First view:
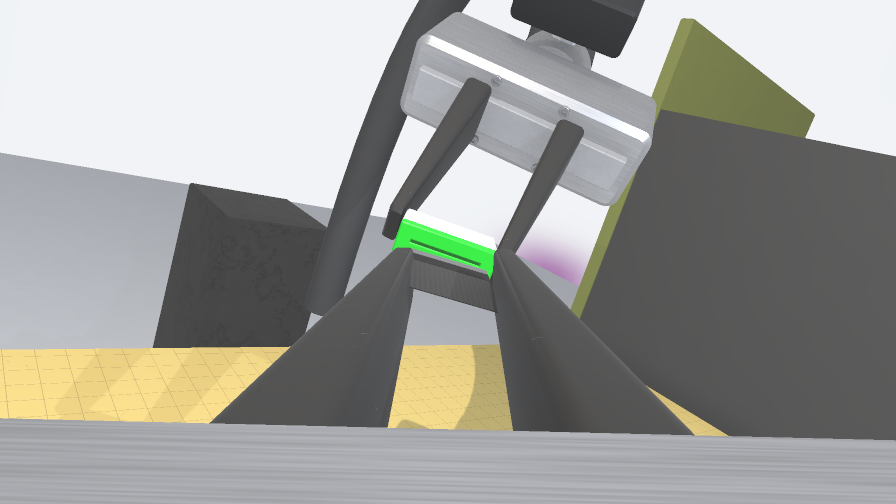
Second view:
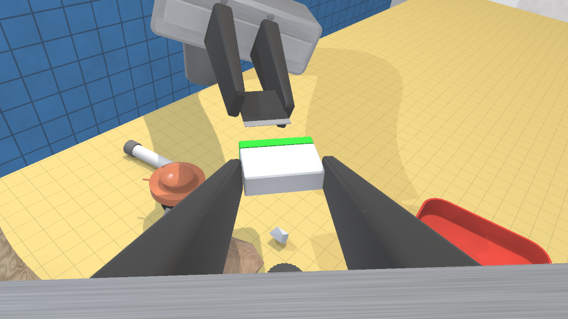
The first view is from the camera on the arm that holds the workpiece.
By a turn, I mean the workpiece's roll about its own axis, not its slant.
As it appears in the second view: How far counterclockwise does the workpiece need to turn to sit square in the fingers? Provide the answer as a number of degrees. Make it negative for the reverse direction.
-17
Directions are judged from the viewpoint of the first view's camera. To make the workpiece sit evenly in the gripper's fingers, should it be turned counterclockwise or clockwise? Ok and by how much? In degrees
17° counterclockwise
